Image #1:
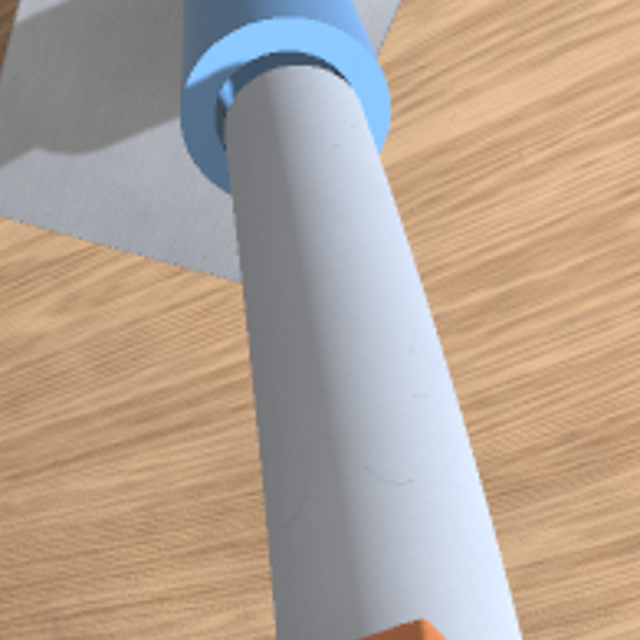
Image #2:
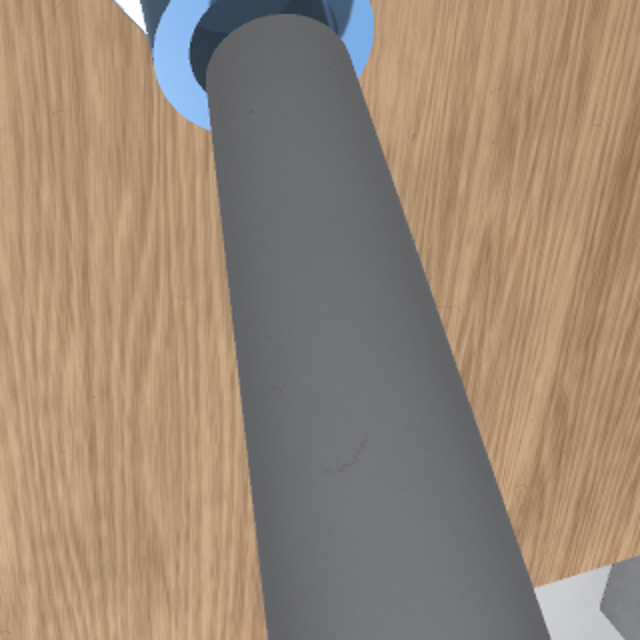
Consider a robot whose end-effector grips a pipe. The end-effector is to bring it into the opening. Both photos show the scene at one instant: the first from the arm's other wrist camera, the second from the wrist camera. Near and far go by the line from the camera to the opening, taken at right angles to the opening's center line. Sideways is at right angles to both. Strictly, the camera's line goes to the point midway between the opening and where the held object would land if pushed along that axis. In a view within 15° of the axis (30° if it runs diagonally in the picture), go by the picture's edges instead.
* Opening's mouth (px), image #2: (263, 47)
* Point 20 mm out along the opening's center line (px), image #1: (296, 173)
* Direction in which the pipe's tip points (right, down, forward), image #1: [0.01, -0.60, 0.80]
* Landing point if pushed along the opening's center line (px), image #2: (269, 55)
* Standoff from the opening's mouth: 0.0072 m

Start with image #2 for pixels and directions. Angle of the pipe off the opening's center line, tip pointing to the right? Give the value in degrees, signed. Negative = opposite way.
5

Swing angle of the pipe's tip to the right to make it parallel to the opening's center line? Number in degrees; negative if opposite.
-5
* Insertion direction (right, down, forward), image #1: [0.06, -0.53, 0.85]
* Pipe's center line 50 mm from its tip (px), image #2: (327, 296)
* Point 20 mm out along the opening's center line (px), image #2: (290, 115)
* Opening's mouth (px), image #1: (286, 117)

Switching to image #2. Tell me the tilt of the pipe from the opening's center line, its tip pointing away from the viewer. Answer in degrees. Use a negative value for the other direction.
3

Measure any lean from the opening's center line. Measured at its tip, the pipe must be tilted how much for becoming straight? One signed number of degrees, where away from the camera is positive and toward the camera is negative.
-3°
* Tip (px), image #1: (294, 127)
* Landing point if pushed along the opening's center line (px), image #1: (290, 108)

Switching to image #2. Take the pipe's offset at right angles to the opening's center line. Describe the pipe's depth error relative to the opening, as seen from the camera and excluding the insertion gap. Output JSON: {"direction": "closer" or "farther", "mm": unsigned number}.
{"direction": "farther", "mm": 1.9}

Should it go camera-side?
Yes.
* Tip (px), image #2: (278, 78)

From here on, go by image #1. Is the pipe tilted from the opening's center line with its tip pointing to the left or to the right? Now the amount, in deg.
Left, 1°
